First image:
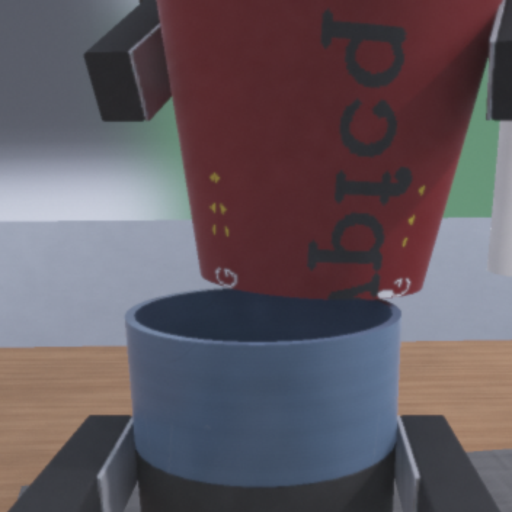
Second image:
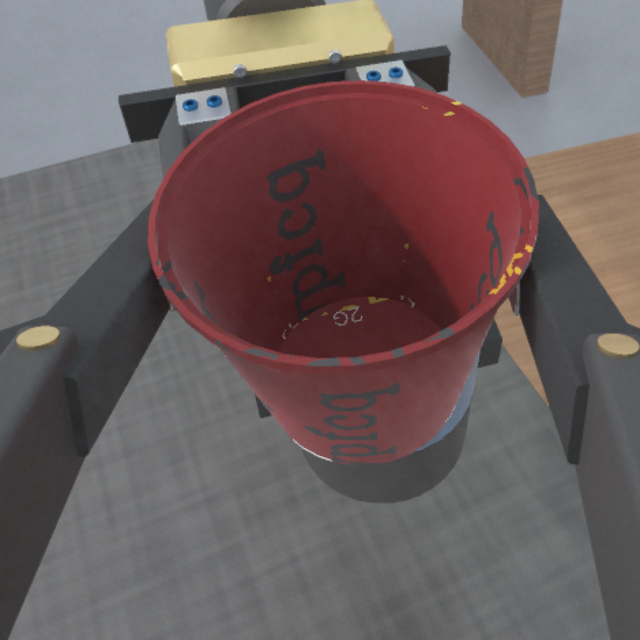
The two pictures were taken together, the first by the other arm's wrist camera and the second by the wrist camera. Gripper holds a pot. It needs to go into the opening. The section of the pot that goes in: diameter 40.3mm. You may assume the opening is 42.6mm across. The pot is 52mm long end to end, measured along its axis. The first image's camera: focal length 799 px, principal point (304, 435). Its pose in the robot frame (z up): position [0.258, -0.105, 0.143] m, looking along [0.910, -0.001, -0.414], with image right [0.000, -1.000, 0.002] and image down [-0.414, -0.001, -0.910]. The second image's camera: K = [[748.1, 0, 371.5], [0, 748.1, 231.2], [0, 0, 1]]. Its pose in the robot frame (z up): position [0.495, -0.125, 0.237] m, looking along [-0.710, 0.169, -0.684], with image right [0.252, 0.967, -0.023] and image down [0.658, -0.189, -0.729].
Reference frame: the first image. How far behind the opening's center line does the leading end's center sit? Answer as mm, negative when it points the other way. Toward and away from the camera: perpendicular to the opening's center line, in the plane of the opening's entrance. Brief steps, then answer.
The first image: leading end at (311, 278), opening at (264, 310)
The second image: leading end at (364, 373), opening at (382, 317)
Let g be the gap along the axis, d the offset away from the first image's camera, and s the offset to the right in the first image
s ≈ 8.3 mm
In the first image it looks 5.7 mm out along the axis: 0.98 g + 0.21 d - 0.01 s = 5.7
In the second image it looks -11.5 mm out along the axis: 0.6 g - 0.77 d - 0.23 s = -11.5
Solving: g = 2.8 mm, d = 14.6 mm
Answer: 14.6
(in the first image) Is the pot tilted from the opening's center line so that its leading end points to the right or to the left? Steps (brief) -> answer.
Leading end at (311, 278)
30 mm back along its center line: (322, 101)
If it were straight, that would be at (312, 100)
The difference has a component of 10.2 px to the right
At about 5.9 px/mm, that's 10.2 / 5.9 = 1.7 mm
Its tail end leans asin(1.7 / 30) = 3° that way, so its leading end points to the left
Answer: left
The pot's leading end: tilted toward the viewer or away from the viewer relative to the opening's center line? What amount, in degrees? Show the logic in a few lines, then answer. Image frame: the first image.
If it were straight, the pot would be seen about 80° from end-on
It's seen about 81° from end-on
Its tail end leans 81 - 80 = 1° away from the viewer, so its leading end points toward the viewer
Answer: 1° toward
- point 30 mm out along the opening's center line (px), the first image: (260, 116)
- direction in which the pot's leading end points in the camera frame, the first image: [-0.06, 0.94, 0.34]
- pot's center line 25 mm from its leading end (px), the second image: (355, 302)
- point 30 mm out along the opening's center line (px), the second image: (382, 225)
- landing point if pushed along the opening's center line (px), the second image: (364, 380)
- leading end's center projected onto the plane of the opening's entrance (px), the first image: (311, 293)
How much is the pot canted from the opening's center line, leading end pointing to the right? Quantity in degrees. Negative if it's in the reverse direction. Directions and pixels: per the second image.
3
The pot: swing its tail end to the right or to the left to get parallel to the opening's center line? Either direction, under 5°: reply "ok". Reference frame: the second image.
ok
